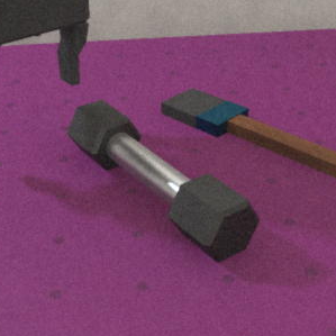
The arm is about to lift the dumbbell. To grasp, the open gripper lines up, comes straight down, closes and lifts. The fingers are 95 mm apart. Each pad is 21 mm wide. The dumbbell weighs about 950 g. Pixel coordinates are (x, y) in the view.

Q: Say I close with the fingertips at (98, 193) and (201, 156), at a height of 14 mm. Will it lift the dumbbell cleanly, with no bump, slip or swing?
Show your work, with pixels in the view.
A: Way in: clear.
The fingers overlap it by 19 mm from their tips.
Width at the pads: 24 mm
Once gripped, the pads press on it head-on.
Weight: about 950 g
Center of mass: (153, 171), 7 mm horizontally from the middle of where it's gripped
The pads can hold that.
Answer: Yes.
